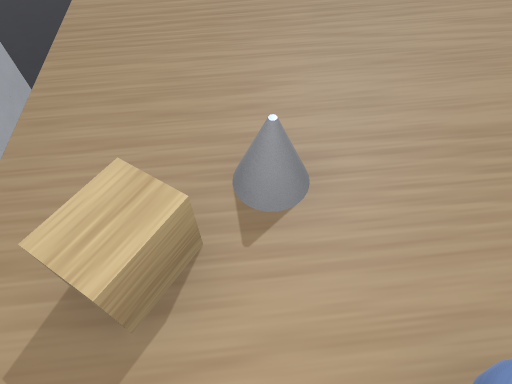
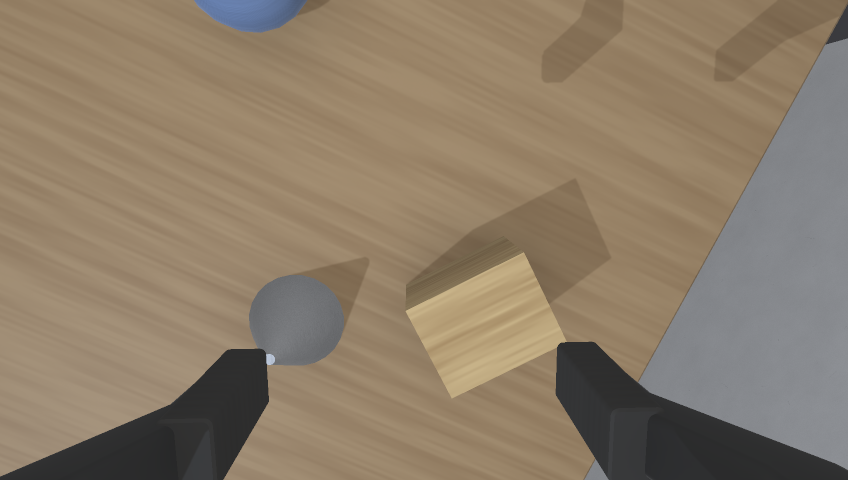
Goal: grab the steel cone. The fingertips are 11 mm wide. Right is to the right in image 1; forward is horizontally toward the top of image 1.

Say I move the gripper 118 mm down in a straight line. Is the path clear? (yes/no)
no
